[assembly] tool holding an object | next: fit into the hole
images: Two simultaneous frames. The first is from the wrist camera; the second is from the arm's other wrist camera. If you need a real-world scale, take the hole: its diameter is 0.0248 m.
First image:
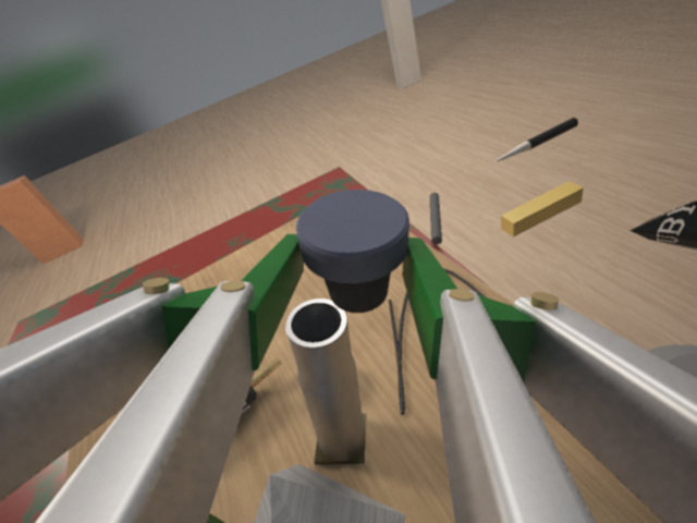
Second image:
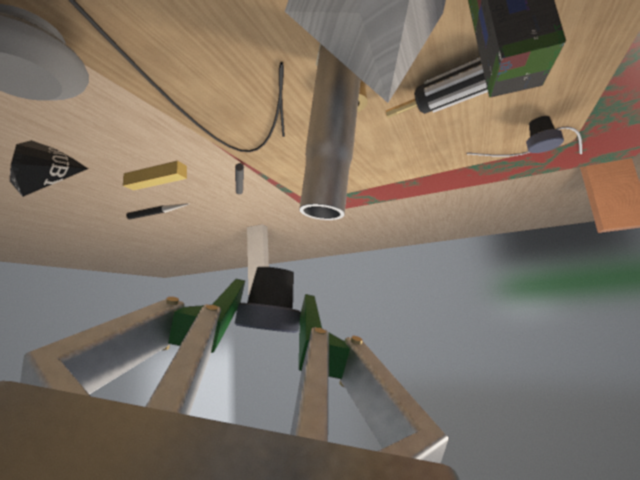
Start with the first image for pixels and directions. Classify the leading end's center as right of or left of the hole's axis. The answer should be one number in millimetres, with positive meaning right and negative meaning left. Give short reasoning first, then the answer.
Leading end at [358, 290], hole at [316, 321]
Gap along the axis ≈ 44.7 mm
Pushed straight in, it lands at [365, 362]
Its miss has a component of 41.7 px right
Scale that way ≈ 2.19 px/mm
Offset = 41.7 / 2.19 = 19.0 mm
Answer: 19.0

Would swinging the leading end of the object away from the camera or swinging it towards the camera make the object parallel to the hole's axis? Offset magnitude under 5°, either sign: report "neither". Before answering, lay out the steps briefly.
If it were straight, the object would be seen about 44° from end-on
It's seen about 44° from end-on
Its tail end leans 44 - 44 = 0°
Answer: neither

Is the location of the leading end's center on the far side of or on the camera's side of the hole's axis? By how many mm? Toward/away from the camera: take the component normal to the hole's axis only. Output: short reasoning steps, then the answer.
The first image: leading end at [358, 290], hole at [316, 321]
The second image: leading end at [275, 270], hole at [321, 212]
Let g be the gap along the axis, d the offset away from the first image's camera, and s the offset to the right in the first image
s ≈ 19.0 mm
In the first image it looks 7.0 mm out along the axis: 0.64 g + 0.76 d - 0.06 s = 7.0
In the second image it looks 34.3 mm out along the axis: 0.95 g + 0.32 d + 0.03 s = 34.3
Solving: g = 44.5 mm, d = -26.8 mm
Answer: Camera's side, 26.8 mm

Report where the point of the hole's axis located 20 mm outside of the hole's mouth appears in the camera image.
[310, 293]

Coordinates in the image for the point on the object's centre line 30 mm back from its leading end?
[352, 221]

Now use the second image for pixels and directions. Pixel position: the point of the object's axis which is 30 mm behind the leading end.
[266, 326]

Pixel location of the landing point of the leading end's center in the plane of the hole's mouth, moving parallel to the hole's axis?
[286, 194]
